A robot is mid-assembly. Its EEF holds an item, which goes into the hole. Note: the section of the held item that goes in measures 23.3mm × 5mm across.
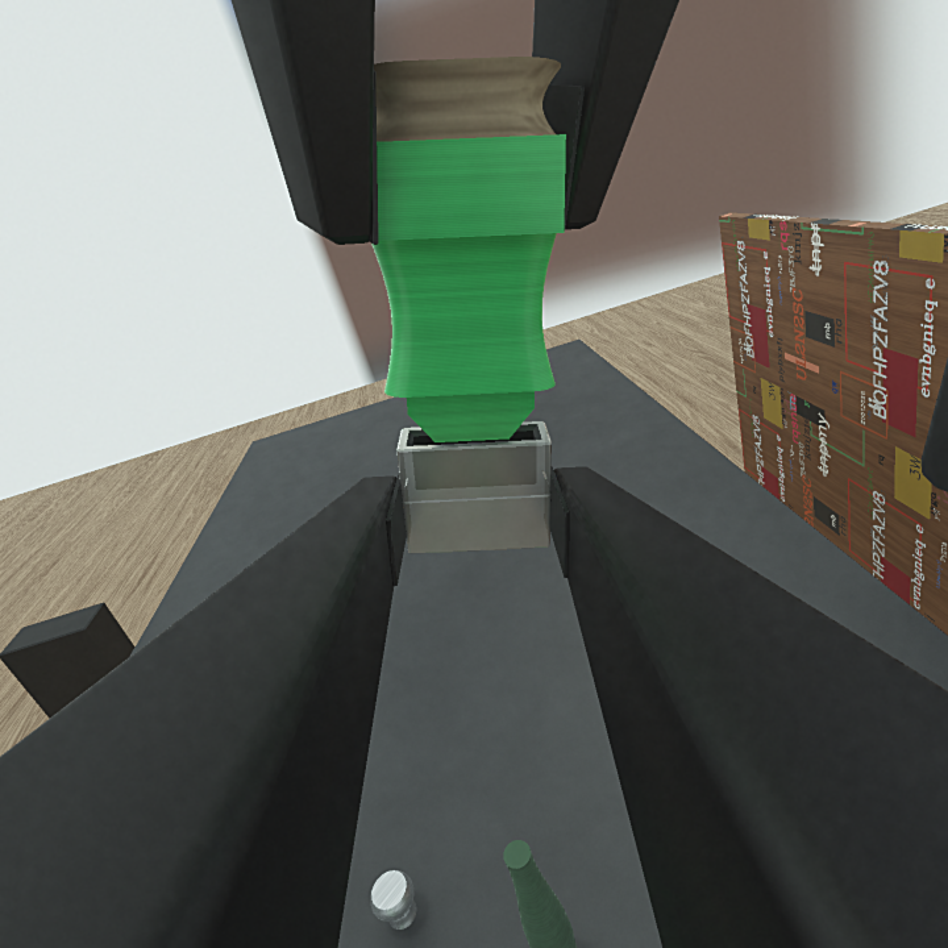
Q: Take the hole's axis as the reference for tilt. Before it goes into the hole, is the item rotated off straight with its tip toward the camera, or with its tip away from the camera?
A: It's rotated with its tip toward the camera.

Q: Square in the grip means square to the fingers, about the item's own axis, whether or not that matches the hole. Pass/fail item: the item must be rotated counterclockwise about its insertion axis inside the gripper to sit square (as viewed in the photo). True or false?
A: True

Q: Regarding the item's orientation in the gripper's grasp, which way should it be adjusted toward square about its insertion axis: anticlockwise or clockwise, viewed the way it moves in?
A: Anticlockwise

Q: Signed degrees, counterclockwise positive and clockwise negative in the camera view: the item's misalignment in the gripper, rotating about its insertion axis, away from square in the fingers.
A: -30°

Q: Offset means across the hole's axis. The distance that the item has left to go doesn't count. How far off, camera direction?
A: 3.7 mm too close to the camera.
